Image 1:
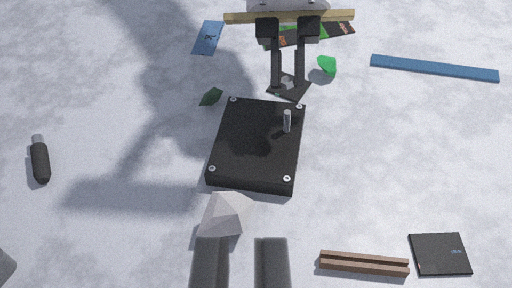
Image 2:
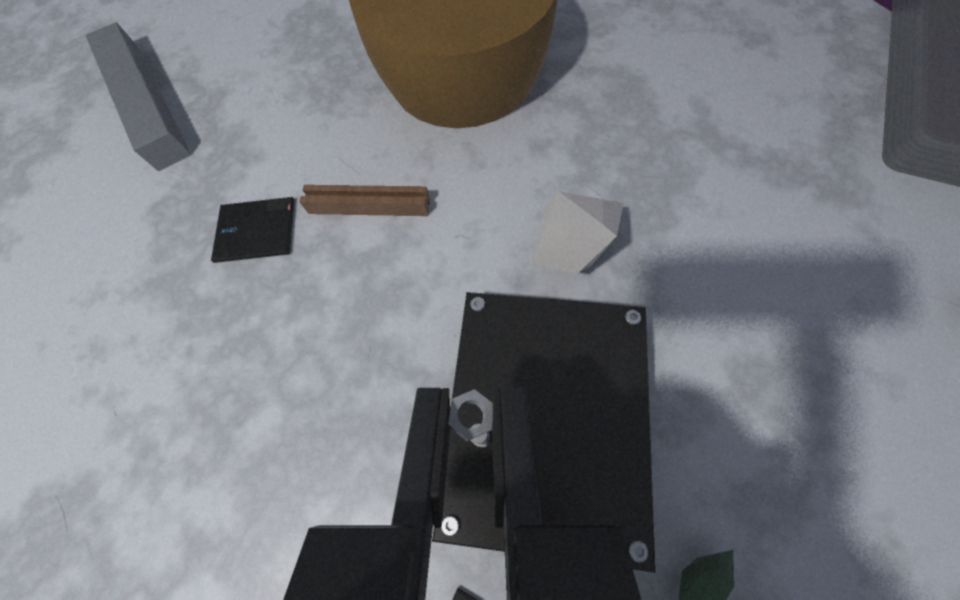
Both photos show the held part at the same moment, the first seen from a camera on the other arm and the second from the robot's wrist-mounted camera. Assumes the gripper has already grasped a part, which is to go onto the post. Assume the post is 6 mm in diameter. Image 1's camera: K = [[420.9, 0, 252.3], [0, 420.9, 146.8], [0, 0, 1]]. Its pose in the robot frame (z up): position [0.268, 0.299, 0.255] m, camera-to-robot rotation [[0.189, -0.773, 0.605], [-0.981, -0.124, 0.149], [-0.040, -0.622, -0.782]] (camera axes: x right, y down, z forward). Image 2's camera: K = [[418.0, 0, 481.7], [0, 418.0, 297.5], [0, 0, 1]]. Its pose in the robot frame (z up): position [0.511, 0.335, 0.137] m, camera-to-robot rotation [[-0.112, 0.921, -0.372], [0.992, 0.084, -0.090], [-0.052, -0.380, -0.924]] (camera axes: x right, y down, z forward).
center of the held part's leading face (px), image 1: (288,84)
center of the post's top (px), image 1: (287,111)
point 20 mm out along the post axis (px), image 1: (287,94)
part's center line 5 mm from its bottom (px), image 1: (287,79)
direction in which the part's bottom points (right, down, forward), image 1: [0.19, 0.62, 0.76]
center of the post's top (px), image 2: (478,433)
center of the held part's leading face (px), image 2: (469,416)
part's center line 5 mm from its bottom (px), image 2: (471,414)
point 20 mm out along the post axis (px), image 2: (473,427)
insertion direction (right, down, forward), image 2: [0.05, 0.38, 0.92]
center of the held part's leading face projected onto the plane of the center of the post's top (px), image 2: (478,428)
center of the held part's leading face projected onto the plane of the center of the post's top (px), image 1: (287,113)

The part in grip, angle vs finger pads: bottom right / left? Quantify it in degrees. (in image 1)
Unclear from this view: probably between 1 deg left and 34 deg right. A closer look or another angle would help.

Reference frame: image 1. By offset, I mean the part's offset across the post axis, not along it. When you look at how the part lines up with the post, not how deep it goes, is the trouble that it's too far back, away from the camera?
No

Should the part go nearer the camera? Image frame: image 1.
No

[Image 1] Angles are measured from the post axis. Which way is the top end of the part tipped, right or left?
It's tipped left.

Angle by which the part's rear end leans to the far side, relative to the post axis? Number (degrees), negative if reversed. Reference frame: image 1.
0
